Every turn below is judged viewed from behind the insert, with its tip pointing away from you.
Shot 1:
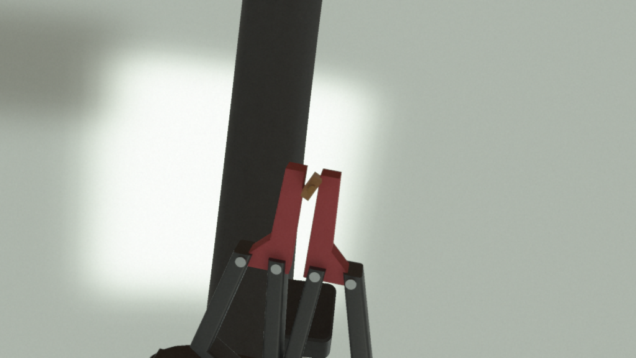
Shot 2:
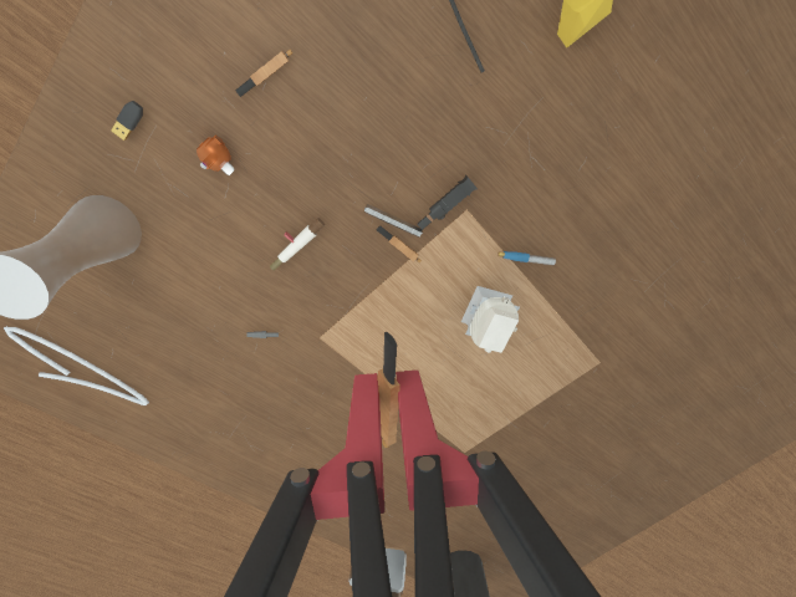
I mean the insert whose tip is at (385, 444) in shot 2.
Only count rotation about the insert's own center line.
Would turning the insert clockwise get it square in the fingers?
Yes

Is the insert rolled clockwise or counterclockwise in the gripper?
Counterclockwise
